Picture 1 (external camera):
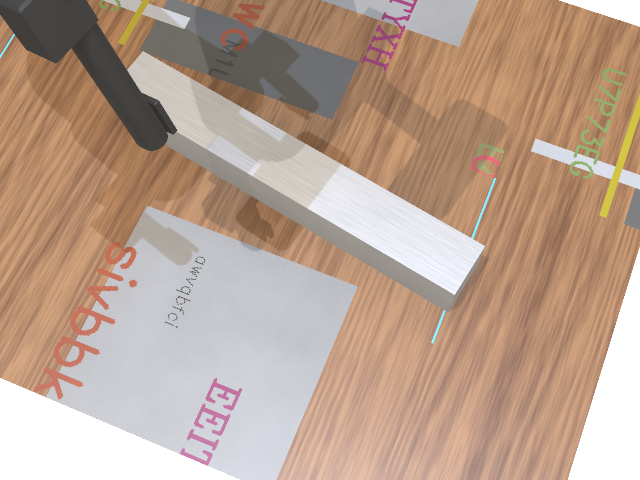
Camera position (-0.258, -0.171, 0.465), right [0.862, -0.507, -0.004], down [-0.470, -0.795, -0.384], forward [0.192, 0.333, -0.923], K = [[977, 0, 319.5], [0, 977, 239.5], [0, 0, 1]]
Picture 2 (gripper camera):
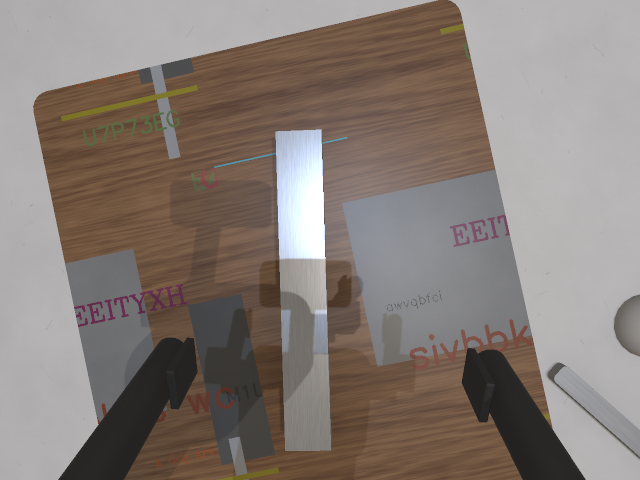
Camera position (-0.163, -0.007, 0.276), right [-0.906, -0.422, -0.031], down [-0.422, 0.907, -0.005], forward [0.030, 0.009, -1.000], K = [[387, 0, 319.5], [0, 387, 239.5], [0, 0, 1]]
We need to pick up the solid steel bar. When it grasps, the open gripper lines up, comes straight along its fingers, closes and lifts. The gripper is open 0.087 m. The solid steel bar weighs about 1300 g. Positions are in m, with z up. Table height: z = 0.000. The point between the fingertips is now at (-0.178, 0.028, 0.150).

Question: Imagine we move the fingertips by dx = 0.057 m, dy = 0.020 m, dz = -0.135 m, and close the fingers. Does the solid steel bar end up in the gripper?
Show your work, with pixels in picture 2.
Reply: Open fingertips: (178, 287) and (305, 291)
Their height above the table: 0.014 m
Way in: a finger hits the solid steel bar at (306, 311).
Answer: No.
